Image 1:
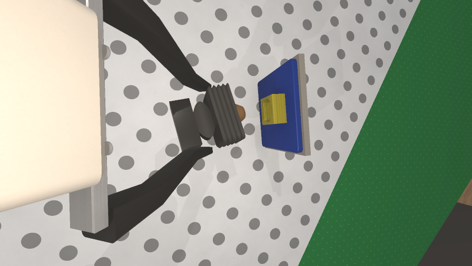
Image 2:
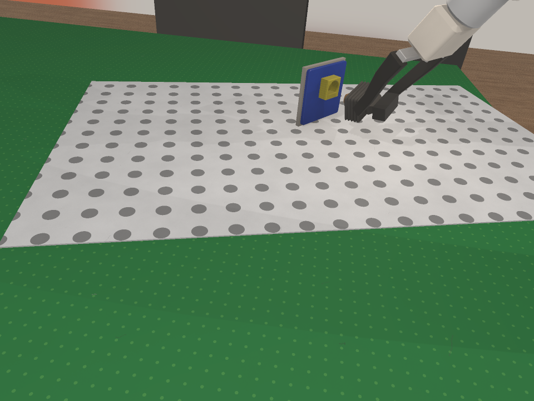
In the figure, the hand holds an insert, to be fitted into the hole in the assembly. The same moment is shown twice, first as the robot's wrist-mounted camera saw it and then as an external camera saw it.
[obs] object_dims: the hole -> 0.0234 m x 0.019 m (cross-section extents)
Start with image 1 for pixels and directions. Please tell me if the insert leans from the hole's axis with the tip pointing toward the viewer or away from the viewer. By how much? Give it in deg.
7 degrees away
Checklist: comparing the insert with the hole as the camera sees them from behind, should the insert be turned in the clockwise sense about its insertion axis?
Yes
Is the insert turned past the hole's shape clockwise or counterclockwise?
counterclockwise
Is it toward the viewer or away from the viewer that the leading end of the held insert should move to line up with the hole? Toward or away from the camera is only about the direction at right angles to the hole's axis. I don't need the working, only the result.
Toward
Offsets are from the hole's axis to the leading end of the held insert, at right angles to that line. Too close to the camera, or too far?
Too far.
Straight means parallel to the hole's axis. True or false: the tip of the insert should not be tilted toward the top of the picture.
True
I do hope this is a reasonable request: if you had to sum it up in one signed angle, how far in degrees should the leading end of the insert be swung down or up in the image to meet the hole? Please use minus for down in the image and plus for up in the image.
-9°
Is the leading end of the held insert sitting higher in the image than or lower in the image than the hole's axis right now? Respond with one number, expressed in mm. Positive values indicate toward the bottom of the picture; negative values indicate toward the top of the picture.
0.6
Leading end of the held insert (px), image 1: (242, 112)
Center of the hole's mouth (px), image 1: (266, 110)
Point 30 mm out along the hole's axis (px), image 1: (237, 112)
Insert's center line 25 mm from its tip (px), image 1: (219, 117)
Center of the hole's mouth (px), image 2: (333, 88)
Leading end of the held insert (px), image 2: (345, 98)
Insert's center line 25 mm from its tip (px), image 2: (362, 102)
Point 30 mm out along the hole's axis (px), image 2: (351, 95)
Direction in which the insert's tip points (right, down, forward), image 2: [-0.80, -0.30, 0.51]
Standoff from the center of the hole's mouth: 22.9 mm
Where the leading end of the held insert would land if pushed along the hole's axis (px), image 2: (332, 93)
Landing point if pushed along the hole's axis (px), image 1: (263, 111)
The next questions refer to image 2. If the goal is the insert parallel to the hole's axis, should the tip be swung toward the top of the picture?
Yes
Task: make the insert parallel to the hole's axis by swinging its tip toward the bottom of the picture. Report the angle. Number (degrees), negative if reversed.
-9
